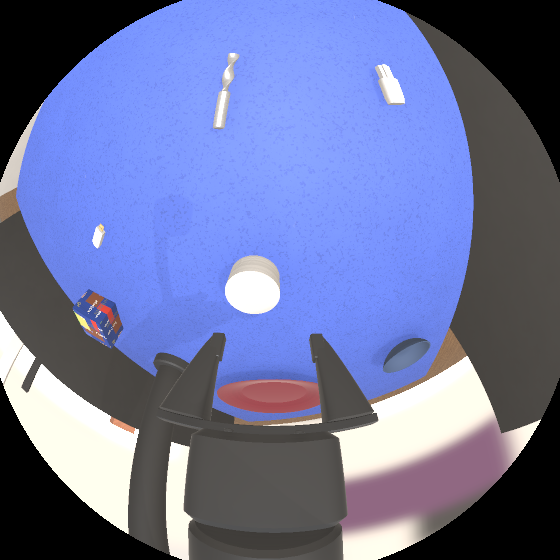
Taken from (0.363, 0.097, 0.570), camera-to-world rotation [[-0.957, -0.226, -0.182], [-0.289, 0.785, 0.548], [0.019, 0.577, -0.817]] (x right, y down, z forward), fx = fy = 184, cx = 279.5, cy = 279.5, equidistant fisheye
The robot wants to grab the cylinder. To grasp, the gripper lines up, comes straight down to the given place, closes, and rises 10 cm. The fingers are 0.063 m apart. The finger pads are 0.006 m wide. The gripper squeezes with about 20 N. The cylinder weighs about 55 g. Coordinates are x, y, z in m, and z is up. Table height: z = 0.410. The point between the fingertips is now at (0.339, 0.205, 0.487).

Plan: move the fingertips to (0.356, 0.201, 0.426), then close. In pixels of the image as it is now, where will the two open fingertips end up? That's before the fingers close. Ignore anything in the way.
(221, 279) and (285, 279)

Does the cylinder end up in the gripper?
Yes.

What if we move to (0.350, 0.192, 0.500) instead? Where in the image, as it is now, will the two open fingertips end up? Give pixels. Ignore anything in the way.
(207, 335) and (303, 337)

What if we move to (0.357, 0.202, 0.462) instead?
(210, 305) and (286, 307)

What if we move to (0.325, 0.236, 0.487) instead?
(238, 358) and (309, 358)
